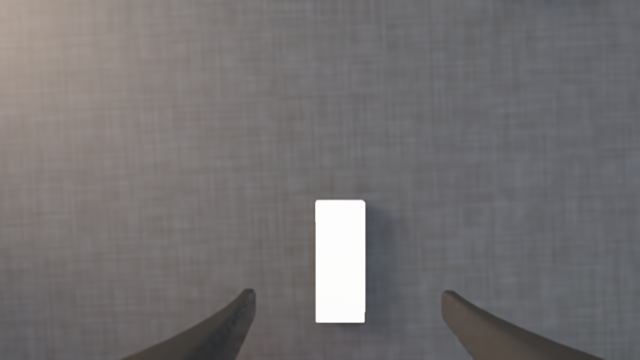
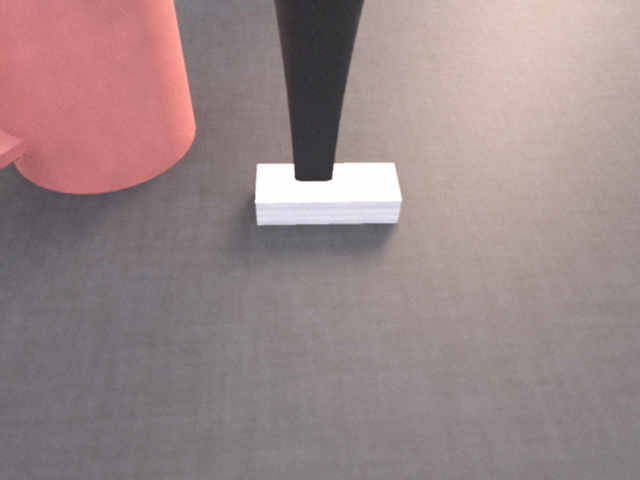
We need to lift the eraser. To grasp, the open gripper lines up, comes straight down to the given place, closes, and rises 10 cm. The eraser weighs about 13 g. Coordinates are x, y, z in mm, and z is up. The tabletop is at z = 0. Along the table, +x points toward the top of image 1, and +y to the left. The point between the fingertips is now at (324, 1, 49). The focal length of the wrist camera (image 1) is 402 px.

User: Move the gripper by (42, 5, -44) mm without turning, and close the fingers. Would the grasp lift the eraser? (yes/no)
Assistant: no

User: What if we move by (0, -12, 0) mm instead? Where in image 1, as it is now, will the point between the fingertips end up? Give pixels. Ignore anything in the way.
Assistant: (380, 303)

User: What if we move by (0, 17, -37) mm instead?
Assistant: (306, 277)

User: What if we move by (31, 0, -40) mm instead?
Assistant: (343, 210)

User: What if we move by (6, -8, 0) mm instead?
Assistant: (369, 289)
